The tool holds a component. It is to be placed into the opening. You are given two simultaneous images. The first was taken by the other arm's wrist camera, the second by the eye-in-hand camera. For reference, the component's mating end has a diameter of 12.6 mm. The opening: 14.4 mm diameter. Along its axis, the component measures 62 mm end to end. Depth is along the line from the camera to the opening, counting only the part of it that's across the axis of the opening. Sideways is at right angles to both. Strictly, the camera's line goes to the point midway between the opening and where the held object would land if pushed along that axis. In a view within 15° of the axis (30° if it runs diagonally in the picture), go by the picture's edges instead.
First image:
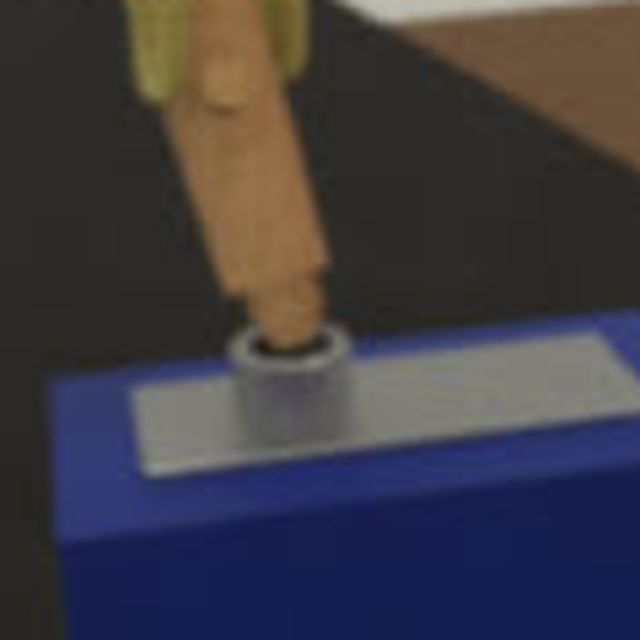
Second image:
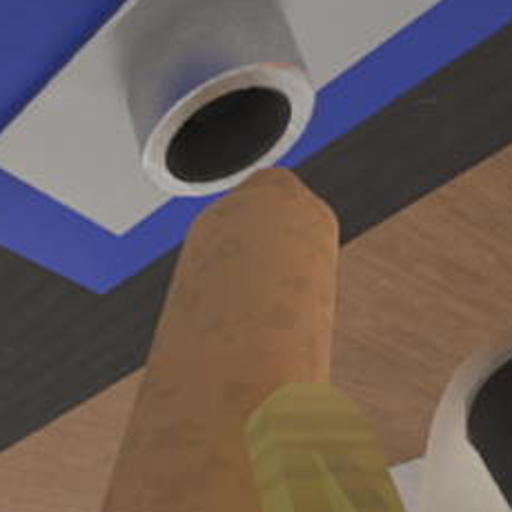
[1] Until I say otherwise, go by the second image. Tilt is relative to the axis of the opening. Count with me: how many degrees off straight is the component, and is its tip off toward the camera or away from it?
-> 17.9 degrees, away from the camera.

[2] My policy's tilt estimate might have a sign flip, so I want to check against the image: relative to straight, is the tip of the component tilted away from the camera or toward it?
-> The tip is tilted away from the camera.

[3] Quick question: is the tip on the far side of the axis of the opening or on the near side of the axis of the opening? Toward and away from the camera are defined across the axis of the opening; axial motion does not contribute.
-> far side

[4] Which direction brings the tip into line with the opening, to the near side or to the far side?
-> near side

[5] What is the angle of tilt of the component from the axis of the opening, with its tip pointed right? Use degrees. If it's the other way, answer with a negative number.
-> 16.7

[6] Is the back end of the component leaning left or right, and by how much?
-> Left, 16.7°
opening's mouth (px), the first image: (290,343)
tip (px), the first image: (297,344)
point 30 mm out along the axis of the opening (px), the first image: (280,183)
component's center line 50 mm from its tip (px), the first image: (212,68)
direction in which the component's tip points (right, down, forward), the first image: [0.29, 0.96, 0.00]
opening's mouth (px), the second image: (225,138)
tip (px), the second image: (268,186)
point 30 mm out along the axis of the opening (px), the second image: (285,319)
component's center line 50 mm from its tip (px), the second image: (211,477)
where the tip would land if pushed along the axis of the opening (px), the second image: (262,167)
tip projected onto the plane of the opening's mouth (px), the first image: (299,363)

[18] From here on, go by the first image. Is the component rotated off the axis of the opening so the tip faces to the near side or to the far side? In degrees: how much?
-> near side, 20.3°

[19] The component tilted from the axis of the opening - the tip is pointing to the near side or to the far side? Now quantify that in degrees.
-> near side, 20.3°
